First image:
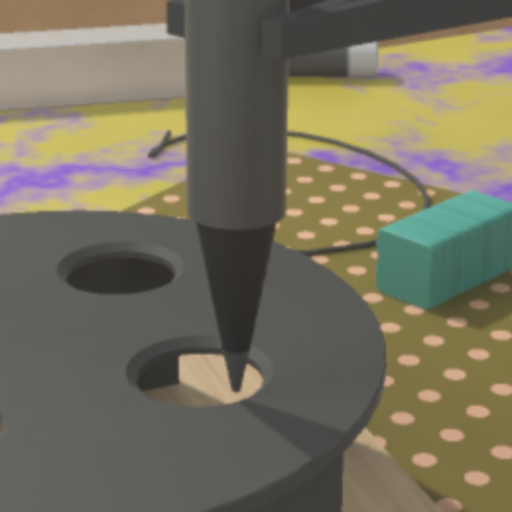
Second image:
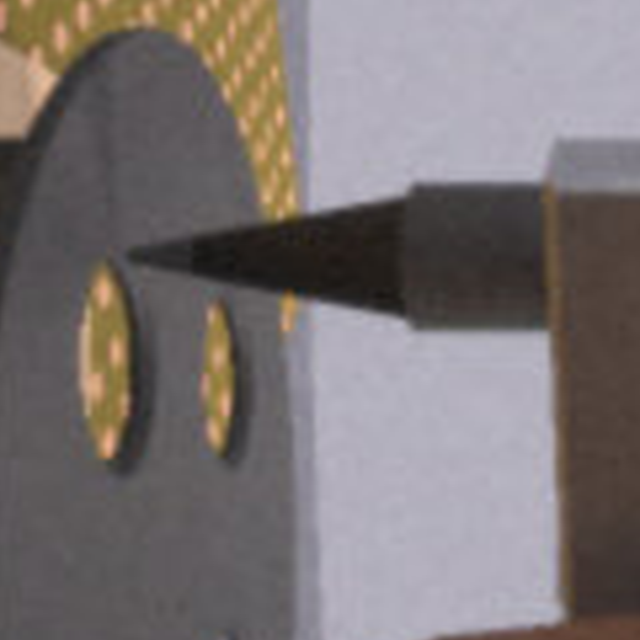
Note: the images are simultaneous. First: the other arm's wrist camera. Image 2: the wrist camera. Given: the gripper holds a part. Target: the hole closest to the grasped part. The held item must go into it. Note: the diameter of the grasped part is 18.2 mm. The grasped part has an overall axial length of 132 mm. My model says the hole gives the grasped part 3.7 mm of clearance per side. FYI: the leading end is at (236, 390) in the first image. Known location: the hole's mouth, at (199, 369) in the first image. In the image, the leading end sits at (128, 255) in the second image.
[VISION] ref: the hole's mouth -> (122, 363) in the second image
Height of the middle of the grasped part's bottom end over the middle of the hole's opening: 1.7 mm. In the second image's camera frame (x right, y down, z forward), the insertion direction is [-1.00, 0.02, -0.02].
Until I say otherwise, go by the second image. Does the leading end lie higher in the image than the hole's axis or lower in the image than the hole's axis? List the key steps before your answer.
Leading end at (128, 255), hole at (122, 363)
Gap along the axis ≈ 1.7 mm
Pushed straight in, it lands at (116, 255)
Its miss has a component of 107.3 px up in the image
Scale that way ≈ 7.92 px/mm
Offset = 107.3 / 7.92 = 13.5 mm
So: Higher

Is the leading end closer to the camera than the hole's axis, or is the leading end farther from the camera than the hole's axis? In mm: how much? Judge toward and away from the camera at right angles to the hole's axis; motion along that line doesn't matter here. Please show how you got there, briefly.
The second image: leading end at (128, 255), hole at (122, 363)
The first image: leading end at (236, 390), hole at (199, 369)
Let g be the gap along the axis, d the offset away from the second image's camera, and s the offset downward in the second image
s ≈ -13.5 mm
In the second image it looks 0.9 mm out along the axis: 0.95 g + 0.33 d + 0.01 s = 0.9
In the first image it looks 7.0 mm across the axis (right is positive): -0.91 d - 0.41 s = 7.0
Solving: g = 1.6 mm, d = -1.6 mm
So: Closer, 1.6 mm
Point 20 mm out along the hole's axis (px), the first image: (197, 279)
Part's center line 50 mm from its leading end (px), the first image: (236, 143)
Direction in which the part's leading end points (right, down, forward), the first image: [0.00, 0.92, 0.39]
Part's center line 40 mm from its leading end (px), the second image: (438, 257)
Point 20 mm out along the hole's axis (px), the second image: (272, 362)
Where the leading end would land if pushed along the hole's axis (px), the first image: (236, 397)
